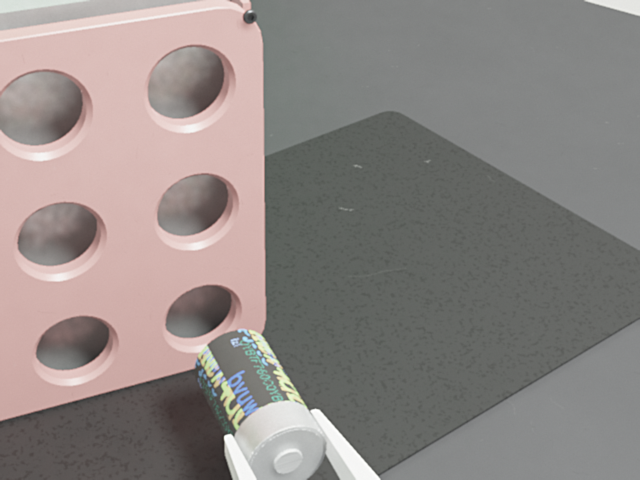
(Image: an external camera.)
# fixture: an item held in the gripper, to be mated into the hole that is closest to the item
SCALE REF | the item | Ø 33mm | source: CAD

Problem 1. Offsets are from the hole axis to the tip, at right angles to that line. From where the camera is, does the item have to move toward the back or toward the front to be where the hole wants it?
back
